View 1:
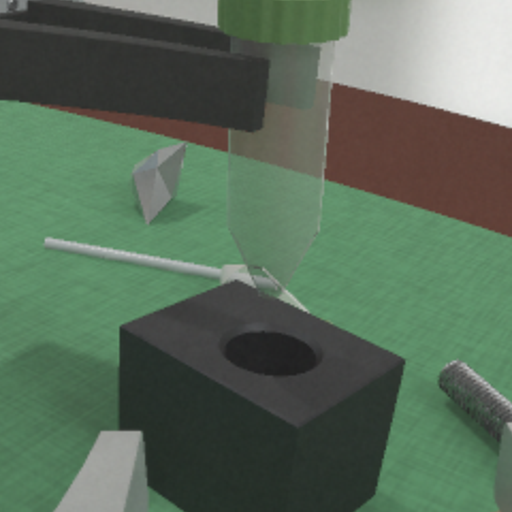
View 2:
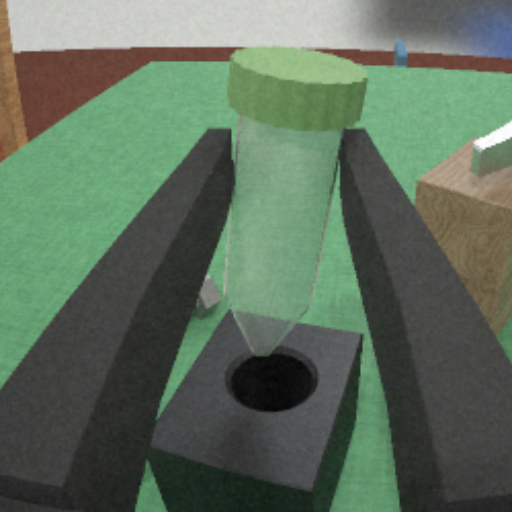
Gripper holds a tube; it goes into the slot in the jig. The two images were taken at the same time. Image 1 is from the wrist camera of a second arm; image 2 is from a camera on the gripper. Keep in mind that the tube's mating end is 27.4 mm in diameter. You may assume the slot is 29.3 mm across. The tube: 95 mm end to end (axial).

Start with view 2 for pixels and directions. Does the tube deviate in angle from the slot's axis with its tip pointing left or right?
Left
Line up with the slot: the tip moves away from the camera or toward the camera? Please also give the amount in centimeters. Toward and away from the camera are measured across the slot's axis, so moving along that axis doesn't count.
0.33 cm away
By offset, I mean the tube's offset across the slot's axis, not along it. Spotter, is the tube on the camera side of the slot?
Yes
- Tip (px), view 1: (270, 293)
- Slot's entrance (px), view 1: (271, 348)
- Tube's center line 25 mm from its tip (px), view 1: (273, 222)
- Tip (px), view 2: (261, 349)
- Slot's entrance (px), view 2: (271, 377)
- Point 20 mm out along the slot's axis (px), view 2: (269, 336)
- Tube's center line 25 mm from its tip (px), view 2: (268, 291)
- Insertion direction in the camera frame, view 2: [0.00, 0.91, 0.41]
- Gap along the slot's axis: 1.72 cm
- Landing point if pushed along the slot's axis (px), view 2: (263, 384)
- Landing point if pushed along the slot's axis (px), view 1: (264, 341)
